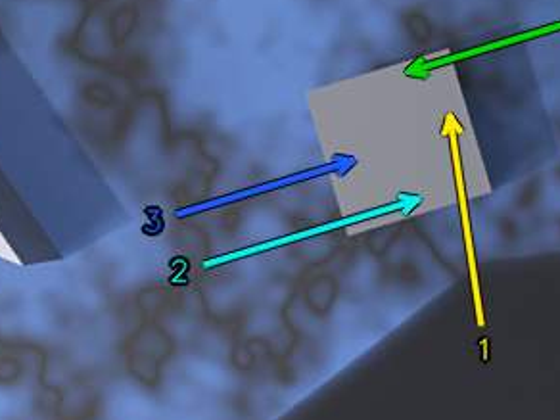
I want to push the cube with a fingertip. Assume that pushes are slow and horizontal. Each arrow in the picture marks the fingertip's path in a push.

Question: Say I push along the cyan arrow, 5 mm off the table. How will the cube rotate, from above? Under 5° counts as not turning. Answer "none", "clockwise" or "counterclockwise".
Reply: counterclockwise
